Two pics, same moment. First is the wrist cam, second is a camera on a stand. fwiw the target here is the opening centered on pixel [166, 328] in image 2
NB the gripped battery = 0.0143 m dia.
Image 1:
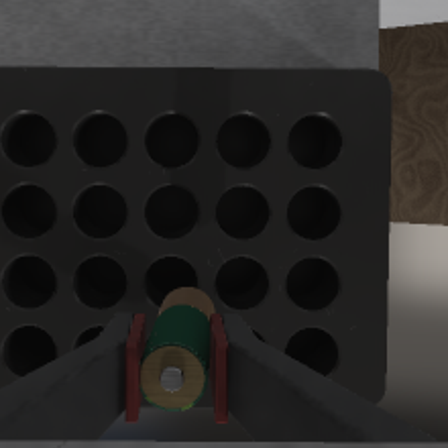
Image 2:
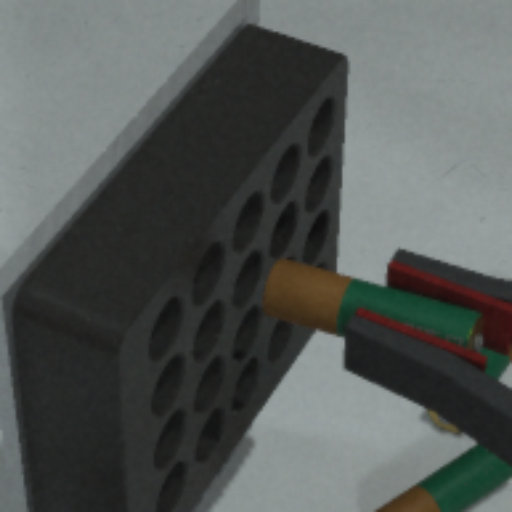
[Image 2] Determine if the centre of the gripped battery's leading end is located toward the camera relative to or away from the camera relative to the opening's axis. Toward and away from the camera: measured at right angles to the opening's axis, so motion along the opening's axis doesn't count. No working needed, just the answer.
away

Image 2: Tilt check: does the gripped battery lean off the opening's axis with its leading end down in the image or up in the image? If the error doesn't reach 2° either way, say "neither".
down

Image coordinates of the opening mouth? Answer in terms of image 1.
(312, 354)

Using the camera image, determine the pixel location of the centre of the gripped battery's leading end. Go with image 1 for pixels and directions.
(187, 313)

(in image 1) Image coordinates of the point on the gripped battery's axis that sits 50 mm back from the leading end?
(172, 377)

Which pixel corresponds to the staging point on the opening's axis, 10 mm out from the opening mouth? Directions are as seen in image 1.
(318, 364)

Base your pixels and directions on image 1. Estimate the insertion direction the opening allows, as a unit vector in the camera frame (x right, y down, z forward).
[0.00, -0.06, 1.00]

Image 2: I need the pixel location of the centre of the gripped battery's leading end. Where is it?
(273, 286)

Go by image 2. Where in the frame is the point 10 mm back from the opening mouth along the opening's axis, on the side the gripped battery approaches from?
(205, 344)

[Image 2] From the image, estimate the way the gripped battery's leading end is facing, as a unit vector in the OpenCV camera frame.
[-0.89, -0.24, 0.38]

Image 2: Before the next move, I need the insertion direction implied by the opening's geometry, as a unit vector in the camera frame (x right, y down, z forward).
[-0.86, -0.33, 0.39]

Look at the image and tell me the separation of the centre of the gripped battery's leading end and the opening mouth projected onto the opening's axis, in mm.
9.3 mm

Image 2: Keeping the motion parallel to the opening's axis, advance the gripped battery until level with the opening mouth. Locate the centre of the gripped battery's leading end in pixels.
(239, 273)

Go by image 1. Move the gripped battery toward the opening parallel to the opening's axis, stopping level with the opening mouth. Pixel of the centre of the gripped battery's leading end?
(187, 306)

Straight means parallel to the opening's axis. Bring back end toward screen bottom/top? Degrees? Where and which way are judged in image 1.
Toward screen top, 3°
